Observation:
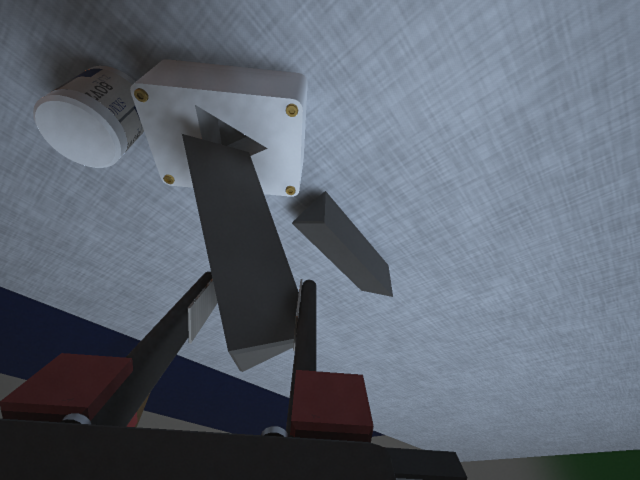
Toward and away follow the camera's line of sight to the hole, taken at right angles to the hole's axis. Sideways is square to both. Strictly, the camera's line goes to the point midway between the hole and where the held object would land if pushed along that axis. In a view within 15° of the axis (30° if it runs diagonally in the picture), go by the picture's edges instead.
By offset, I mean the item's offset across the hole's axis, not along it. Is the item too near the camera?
No
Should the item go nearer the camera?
Yes
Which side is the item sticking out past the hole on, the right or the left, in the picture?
left
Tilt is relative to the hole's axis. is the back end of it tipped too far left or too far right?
right
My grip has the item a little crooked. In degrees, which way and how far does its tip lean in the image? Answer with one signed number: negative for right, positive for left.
26°
